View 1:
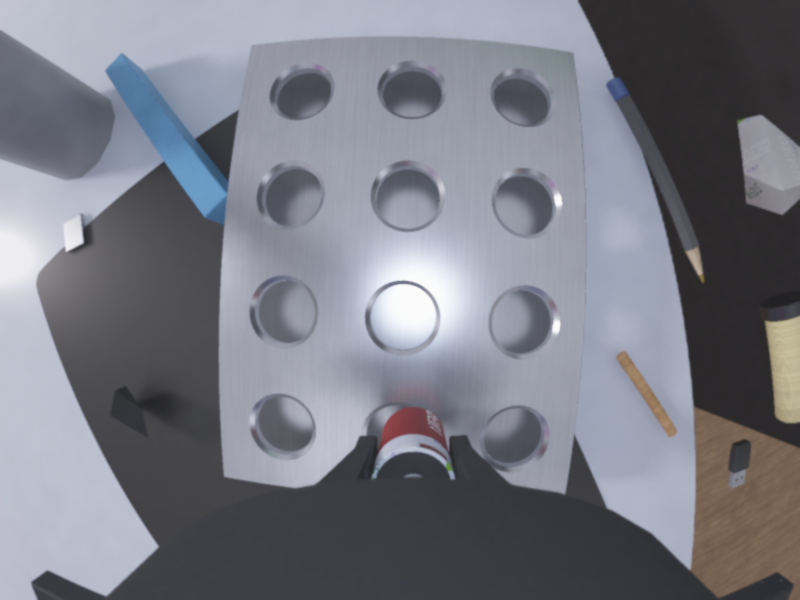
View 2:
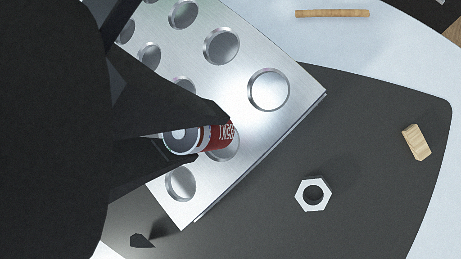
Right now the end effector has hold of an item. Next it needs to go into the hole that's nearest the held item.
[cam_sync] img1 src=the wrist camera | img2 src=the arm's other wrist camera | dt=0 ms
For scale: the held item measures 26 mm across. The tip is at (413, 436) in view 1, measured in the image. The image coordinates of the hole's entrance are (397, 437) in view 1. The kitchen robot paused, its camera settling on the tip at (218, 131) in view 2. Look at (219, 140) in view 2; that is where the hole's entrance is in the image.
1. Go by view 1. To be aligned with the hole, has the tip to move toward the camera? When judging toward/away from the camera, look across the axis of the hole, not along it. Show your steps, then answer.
View 1: tip at (413, 436), hole at (397, 437)
View 2: tip at (218, 131), hole at (219, 140)
Let g be the gap along the axis, d the offset away from view 1's camera, and s the offset to the right in view 1
s ≈ 6.7 mm
In view 1 it looks -1.3 mm out along the axis: 0.33 g + 0.94 d - 0.05 s = -1.3
In view 2 it looks 0.6 mm out along the axis: 0.42 g - 0.54 d - 0.73 s = 0.6
Solving: g = 8.1 mm, d = -3.9 mm
So: no
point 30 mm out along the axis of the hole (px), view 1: (394, 462)
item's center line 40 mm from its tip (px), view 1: (413, 473)
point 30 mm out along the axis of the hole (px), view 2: (200, 143)
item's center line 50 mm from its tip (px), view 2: (179, 131)
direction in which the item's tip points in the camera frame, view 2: [0.38, 0.00, 0.93]
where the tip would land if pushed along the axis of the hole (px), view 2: (222, 131)
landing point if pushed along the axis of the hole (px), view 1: (413, 430)
